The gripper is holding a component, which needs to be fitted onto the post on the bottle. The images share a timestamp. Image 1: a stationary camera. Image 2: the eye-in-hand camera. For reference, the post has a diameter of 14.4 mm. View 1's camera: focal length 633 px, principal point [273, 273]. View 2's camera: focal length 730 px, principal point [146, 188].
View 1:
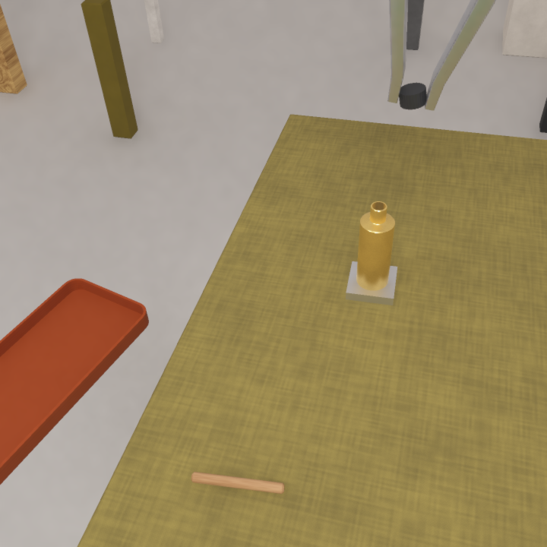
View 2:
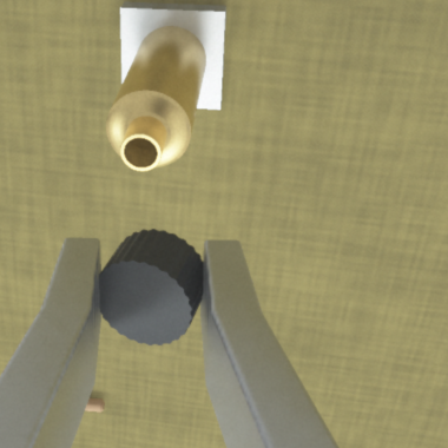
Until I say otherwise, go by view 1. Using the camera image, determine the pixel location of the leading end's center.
[413, 103]

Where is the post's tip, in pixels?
[378, 206]

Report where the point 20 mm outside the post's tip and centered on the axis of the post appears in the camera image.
[380, 187]

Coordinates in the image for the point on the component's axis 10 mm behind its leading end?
[412, 91]

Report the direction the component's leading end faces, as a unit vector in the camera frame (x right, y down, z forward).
[0.23, 0.74, 0.63]

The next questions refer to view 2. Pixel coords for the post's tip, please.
[140, 152]

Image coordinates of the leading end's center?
[161, 270]

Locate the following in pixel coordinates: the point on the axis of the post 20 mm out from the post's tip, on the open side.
[131, 182]

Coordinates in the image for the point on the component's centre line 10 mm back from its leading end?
[145, 297]

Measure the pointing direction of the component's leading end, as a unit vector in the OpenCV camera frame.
[0.34, -0.47, 0.82]

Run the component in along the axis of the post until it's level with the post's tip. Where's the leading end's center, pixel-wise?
[197, 103]

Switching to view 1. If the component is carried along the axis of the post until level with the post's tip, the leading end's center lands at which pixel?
[402, 195]

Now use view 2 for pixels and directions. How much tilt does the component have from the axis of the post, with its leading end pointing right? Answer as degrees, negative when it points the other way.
11.1

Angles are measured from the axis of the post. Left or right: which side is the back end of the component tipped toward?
Left

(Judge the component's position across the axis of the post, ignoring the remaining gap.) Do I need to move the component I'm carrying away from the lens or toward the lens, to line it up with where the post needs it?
I need to move it away from the lens.

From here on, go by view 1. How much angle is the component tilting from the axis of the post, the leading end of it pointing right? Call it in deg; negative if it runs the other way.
11.2

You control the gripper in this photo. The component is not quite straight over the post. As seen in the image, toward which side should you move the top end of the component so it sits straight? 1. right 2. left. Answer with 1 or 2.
1

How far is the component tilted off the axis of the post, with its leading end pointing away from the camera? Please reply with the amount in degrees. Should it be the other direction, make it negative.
-0.9
